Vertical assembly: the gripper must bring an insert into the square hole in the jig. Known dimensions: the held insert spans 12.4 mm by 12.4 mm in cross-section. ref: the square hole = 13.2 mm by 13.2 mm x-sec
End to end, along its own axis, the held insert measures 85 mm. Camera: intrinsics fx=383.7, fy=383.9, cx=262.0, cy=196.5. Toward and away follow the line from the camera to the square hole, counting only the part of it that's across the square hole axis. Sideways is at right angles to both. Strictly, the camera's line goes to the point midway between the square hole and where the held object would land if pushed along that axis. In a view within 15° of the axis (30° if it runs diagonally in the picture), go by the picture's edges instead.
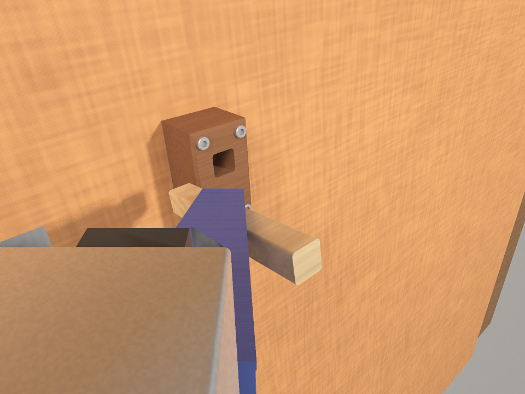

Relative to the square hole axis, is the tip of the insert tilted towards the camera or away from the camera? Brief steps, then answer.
Tip at (182,198)
50 mm back along its center line: (243,229)
If it were straight, that would be at (244,243)
The difference has a component of 7.9 px towards the camera
At about 1.71 px/mm, that's 7.9 / 1.71 = 4.6 mm
Its rear end leans asin(4.6 / 50) = 5° that way, so its tip points away from the camera
Answer: away
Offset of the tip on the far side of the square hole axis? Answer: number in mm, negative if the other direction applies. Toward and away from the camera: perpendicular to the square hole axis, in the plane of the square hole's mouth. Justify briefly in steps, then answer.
Tip at (182,198), square hole at (224,163)
Gap along the axis ≈ 2.4 mm
Pushed straight in, it lands at (180,196)
Its miss has a component of 19.8 px towards the camera
Scale that way ≈ 1.58 px/mm
Offset = 19.8 / 1.58 = 12.5 mm
Answer: -12.5
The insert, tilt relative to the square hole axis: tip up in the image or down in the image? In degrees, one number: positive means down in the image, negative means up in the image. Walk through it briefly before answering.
Tip at (182,198)
50 mm back along its center line: (243,229)
If it were straight, that would be at (244,243)
The difference has a component of 11.9 px up in the image
At about 2.54 px/mm, that's 11.9 / 2.54 = 4.7 mm
Its rear end leans asin(4.7 / 50) = 5° that way, so its tip points down in the image
Answer: 5
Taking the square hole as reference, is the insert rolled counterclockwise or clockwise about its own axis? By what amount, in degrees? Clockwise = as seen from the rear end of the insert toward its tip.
1 deg counterclockwise
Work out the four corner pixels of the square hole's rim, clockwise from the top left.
(212,155), (233,147), (235,170), (214,178)
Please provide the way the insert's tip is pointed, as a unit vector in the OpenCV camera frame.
[-0.63, -0.24, 0.74]
